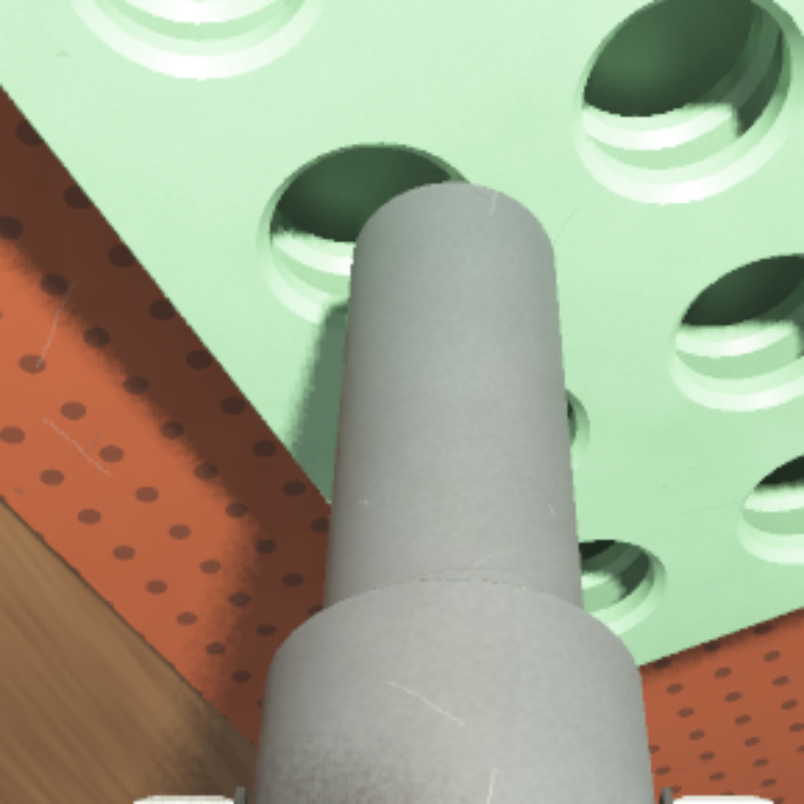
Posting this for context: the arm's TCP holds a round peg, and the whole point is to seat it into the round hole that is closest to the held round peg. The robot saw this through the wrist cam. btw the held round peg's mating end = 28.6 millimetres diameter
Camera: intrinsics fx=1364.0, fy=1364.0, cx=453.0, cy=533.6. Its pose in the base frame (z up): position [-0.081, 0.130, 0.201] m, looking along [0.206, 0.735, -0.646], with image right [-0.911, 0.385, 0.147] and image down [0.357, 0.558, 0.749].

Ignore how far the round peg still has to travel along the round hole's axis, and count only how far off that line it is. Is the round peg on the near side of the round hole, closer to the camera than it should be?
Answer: Yes
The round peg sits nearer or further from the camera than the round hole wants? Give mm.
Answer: Nearer, 5.2 mm.
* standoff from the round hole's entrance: 14.7 mm
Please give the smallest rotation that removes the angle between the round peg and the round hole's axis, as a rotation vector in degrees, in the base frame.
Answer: [-5, -7, 0]
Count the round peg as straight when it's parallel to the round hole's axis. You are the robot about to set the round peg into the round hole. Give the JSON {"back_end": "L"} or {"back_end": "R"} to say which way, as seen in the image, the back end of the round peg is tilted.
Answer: {"back_end": "L"}
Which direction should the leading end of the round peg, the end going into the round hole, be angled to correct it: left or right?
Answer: left
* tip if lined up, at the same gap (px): (383, 305)
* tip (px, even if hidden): (453, 261)
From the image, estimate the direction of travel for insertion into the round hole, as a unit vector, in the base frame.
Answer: [0.00, 0.00, -1.00]
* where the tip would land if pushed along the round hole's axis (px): (438, 200)
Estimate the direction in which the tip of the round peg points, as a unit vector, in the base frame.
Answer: [-0.12, 0.08, -0.99]
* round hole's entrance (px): (372, 243)
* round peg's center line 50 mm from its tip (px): (453, 520)
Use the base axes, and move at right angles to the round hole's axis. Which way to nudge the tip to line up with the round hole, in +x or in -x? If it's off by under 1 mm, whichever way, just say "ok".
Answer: +x
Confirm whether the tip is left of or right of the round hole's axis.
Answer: right
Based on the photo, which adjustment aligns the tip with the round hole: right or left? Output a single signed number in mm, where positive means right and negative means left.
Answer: -11.0
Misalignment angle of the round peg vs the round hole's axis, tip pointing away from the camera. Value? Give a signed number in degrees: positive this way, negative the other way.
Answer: 3
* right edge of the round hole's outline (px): (472, 222)
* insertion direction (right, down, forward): [-0.15, -0.75, 0.65]
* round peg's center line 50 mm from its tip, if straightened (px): (516, 525)
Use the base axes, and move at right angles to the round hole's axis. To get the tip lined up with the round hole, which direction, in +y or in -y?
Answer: +y
